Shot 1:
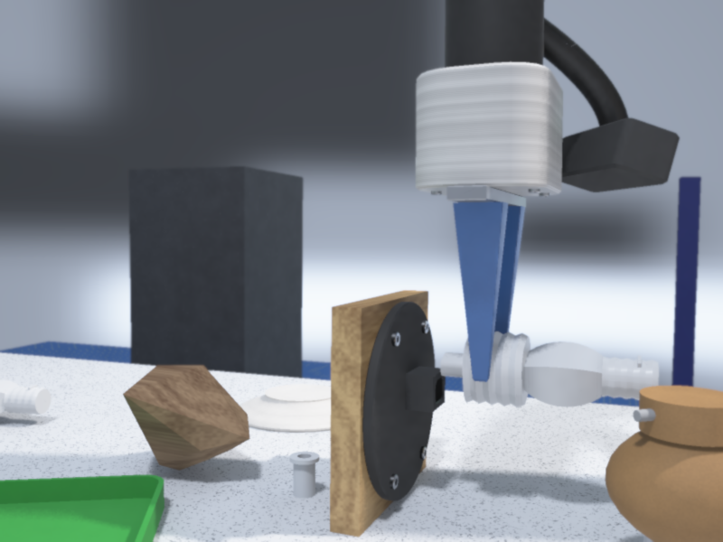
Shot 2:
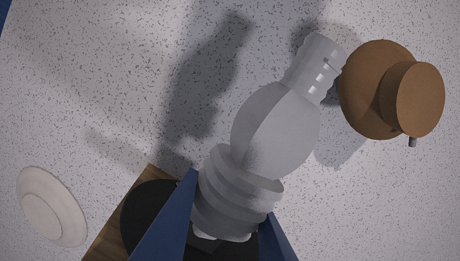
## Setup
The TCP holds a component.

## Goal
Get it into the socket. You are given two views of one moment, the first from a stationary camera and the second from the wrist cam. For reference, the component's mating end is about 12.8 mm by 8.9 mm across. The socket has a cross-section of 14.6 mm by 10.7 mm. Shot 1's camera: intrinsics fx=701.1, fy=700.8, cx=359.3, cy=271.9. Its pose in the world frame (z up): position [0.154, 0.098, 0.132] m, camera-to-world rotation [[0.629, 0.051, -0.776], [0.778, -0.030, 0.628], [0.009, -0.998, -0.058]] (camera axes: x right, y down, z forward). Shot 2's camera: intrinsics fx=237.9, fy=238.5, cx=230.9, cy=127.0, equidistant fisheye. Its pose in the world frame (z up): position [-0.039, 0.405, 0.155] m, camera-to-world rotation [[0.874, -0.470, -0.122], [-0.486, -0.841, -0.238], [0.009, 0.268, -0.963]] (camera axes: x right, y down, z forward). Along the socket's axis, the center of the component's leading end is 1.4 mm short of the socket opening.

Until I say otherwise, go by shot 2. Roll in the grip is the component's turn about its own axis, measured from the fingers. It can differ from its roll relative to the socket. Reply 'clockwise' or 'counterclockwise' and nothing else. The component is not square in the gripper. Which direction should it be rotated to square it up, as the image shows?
clockwise

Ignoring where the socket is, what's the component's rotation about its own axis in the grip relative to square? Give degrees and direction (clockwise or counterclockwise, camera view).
18° counterclockwise

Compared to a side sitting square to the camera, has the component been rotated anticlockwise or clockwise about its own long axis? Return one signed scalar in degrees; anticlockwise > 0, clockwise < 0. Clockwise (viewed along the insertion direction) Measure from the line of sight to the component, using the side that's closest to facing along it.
36

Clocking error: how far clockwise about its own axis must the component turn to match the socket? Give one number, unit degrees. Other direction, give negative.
18

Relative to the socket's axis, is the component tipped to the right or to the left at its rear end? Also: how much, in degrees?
left, 1°

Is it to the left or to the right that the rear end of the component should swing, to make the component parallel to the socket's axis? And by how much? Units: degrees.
right, 1°

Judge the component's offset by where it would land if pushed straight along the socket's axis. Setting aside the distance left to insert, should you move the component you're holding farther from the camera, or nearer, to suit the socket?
Farther

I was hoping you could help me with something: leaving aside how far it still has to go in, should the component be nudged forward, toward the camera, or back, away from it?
back
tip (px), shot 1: [443, 363]
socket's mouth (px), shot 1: [439, 390]
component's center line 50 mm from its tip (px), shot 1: [548, 372]
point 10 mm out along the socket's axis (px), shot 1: [459, 391]
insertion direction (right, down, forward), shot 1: [-0.93, -0.03, 0.38]
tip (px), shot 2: [204, 232]
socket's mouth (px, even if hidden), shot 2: [207, 218]
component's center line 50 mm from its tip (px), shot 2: [264, 146]
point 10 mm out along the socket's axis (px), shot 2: [217, 205]
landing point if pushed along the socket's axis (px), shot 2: [202, 233]
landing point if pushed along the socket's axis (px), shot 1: [440, 363]
